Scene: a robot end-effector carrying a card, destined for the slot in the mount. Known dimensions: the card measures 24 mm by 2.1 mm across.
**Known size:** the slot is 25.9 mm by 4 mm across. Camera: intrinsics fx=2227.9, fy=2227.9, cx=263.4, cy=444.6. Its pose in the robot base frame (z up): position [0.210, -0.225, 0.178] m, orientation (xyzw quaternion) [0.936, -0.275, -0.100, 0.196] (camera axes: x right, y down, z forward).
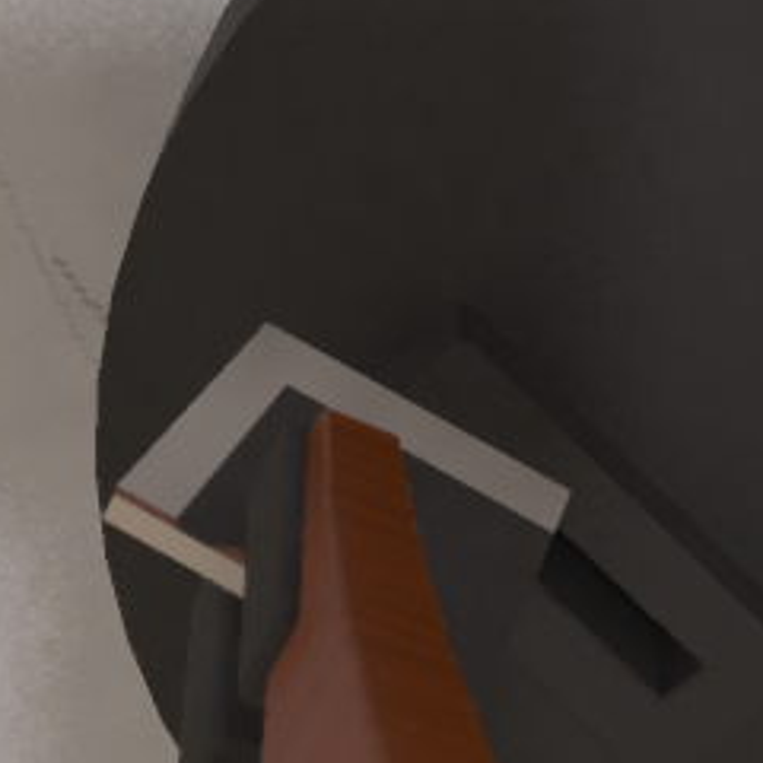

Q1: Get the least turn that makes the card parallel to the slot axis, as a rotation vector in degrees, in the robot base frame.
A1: [9, 7, 0]
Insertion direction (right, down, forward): [0.08, -0.42, 0.90]
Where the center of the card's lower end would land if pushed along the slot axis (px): (412, 402)
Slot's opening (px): (564, 571)
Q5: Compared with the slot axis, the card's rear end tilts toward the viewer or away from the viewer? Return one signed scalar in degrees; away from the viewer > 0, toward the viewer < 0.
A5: -4
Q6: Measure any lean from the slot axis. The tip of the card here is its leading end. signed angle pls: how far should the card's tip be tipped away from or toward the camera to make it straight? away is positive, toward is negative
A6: -4°
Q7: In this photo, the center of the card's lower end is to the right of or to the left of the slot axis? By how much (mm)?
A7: 10.4 mm left
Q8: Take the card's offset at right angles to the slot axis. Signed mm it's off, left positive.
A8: 10.4 mm
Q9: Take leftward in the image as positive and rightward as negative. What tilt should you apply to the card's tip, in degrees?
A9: 11°
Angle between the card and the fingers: 17 degrees
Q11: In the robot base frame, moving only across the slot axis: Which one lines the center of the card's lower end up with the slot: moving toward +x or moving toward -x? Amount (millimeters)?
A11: 2.2 mm +x
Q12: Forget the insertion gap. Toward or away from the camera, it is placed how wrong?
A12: Too much toward the camera
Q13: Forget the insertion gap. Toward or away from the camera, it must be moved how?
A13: Away from the camera
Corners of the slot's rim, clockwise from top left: (419, 471), (460, 436), (704, 668), (662, 700)
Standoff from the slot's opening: 2.6 mm
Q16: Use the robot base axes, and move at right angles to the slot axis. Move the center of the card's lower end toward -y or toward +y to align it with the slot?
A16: -y
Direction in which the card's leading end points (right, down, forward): [0.28, -0.35, 0.90]
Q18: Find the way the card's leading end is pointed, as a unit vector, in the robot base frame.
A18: [0.13, -0.16, -0.98]
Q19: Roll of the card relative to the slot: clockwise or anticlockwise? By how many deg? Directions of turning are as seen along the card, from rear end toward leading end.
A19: 20 degrees anticlockwise
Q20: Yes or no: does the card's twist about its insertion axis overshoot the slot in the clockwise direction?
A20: No
